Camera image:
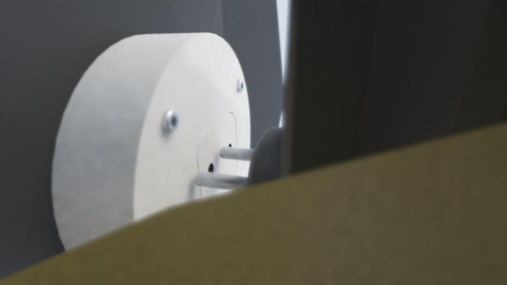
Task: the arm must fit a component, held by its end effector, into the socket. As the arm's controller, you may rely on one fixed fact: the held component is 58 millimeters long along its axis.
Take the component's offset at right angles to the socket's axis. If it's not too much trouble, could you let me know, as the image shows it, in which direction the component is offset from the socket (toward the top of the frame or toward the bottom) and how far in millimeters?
Toward the bottom of the frame, 2.2 mm
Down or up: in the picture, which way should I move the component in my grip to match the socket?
up
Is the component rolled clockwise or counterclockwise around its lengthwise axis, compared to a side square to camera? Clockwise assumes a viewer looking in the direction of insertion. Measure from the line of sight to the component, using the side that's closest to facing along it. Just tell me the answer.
Counterclockwise
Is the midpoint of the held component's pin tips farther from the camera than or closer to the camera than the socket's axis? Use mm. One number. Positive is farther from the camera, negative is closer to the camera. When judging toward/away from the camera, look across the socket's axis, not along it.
-12.6
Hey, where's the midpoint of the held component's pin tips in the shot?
[210, 164]
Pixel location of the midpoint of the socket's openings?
[221, 158]
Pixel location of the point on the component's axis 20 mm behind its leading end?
[271, 170]
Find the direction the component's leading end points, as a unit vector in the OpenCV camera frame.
[-0.96, -0.08, 0.26]
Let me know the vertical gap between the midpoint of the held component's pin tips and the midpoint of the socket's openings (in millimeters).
1.4 mm
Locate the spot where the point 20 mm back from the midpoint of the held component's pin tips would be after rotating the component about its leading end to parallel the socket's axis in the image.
[271, 170]
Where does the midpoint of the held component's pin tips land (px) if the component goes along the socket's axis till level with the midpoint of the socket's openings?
[206, 163]
